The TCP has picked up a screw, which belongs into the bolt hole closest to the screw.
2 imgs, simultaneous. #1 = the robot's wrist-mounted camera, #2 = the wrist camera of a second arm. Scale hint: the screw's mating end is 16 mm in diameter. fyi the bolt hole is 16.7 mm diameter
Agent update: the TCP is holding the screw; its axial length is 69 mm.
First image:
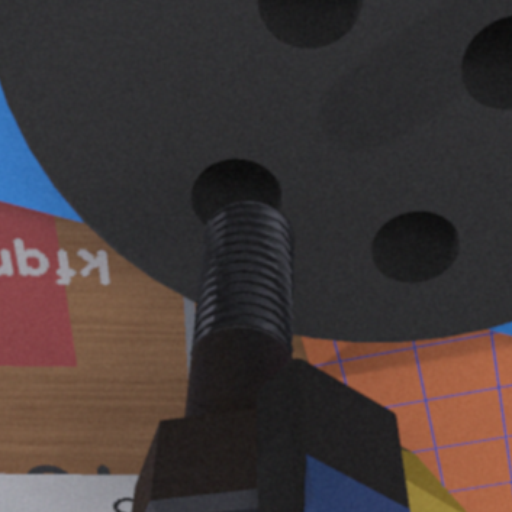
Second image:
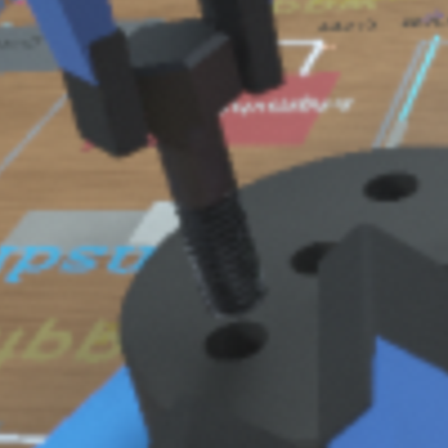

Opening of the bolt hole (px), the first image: (236, 198)
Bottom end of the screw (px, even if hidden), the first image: (248, 235)
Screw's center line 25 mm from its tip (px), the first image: (243, 332)
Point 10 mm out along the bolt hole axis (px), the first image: (235, 230)
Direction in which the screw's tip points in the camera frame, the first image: [0.03, -0.72, 0.70]
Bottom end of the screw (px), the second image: (235, 299)
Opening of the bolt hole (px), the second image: (236, 340)
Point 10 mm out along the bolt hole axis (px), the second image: (228, 308)
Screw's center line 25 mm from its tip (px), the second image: (211, 214)
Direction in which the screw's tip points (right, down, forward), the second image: [0.19, 0.81, 0.56]
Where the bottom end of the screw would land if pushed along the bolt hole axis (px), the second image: (245, 339)
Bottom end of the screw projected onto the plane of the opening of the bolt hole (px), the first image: (249, 195)

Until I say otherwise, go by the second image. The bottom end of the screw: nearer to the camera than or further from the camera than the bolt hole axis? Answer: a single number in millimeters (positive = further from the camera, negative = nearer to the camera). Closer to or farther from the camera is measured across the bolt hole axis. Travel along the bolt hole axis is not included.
0

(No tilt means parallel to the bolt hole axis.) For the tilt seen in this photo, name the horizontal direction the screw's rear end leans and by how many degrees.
Left, 2°

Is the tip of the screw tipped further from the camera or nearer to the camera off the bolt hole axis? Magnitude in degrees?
Further, 1°

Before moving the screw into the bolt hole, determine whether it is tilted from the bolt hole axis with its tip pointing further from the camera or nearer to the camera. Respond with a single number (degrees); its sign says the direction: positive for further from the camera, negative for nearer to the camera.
1

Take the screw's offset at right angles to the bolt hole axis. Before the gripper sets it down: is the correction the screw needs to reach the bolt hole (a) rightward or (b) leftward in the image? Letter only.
b

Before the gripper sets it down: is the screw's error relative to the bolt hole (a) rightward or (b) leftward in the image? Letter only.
a

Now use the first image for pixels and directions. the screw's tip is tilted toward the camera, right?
yes
